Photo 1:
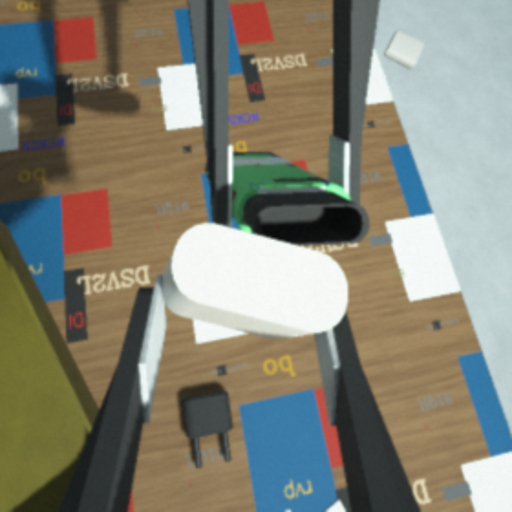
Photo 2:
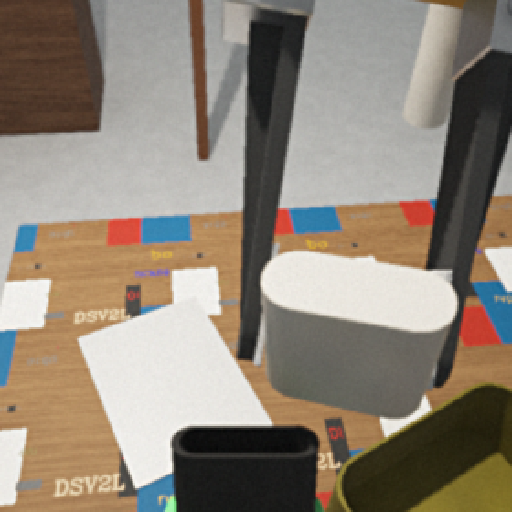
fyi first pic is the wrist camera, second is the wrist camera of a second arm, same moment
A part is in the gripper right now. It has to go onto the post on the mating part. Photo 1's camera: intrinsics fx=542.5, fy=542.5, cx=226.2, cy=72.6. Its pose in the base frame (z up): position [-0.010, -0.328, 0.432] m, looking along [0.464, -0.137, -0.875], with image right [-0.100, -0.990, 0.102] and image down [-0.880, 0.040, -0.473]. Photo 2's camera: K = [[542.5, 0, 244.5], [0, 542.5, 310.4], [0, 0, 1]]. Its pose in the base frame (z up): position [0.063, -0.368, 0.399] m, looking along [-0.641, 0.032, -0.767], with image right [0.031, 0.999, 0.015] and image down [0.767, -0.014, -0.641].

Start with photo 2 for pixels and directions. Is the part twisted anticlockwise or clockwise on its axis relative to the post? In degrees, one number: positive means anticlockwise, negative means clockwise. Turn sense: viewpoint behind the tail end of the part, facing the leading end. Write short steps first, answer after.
Across its leading end, its midline runs from (268, 365) to (422, 397)
Matched to the post, that would run from (265, 384) to (420, 377)
So it's rolled about 17° clockwise
Answer: -17
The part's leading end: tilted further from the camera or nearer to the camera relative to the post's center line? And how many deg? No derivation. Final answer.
Further, 26°
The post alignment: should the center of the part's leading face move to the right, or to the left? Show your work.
Leading end at (342, 380), post at (245, 440)
Gap along the axis ≈ 4.9 mm
Pushed straight on, it lands at (341, 400)
Its miss has a component of 93.9 px to the right
Scale that way ≈ 5.03 px/mm
Offset = 93.9 / 5.03 = 18.7 mm
Answer: Left
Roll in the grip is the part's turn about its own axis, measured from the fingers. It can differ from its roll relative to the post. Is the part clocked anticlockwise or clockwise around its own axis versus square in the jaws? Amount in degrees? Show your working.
Across its leading end, its midline runs from (268, 365) to (422, 397)
Square in the fingers, that would run from (265, 378) to (421, 383)
So it's rolled about 12° clockwise
Answer: Clockwise, 12°
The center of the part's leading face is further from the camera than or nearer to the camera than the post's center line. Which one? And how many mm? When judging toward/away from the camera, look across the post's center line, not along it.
Further, 15.5 mm
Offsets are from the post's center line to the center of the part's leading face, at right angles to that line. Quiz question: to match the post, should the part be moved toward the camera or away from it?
Toward it
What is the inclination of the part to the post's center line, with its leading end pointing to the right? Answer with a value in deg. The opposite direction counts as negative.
0
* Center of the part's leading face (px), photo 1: (231, 295)
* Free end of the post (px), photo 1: (312, 225)
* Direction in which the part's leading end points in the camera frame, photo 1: [-0.17, 0.47, 0.87]
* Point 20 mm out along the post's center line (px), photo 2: (245, 346)
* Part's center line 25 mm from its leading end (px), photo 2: (354, 301)
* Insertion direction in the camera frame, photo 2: [0.00, 0.91, 0.41]
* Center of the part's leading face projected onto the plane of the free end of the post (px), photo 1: (228, 287)
